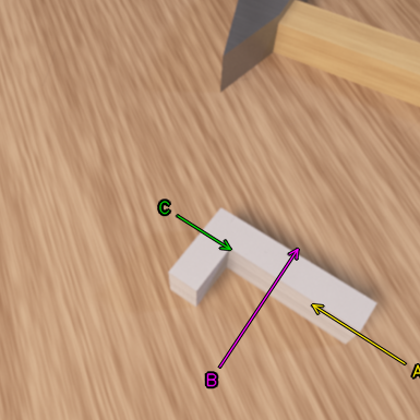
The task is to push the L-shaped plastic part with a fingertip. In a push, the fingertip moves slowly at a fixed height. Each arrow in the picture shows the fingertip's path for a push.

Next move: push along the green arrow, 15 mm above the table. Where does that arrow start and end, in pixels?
From [177, 215] to [230, 249]

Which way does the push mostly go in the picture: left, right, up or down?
right

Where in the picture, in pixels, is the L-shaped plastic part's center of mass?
[262, 273]

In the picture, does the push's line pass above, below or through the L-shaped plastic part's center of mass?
Through it

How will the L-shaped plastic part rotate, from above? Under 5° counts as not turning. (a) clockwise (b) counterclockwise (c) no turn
c
